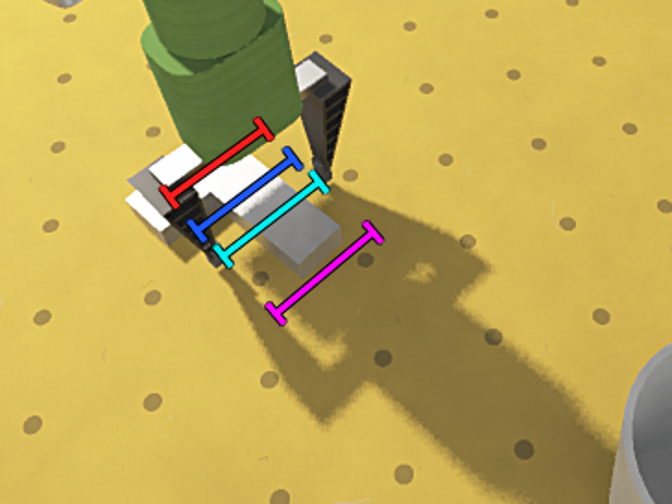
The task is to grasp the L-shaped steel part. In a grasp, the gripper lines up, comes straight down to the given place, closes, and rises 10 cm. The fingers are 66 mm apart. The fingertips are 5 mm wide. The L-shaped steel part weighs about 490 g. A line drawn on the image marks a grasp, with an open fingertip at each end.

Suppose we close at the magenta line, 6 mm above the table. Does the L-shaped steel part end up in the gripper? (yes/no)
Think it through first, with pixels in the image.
Open fingertips: [275, 313] and [373, 232]
Way in: clear.
Between the pads: nothing. They close 6 mm to the side of it.
Answer: no
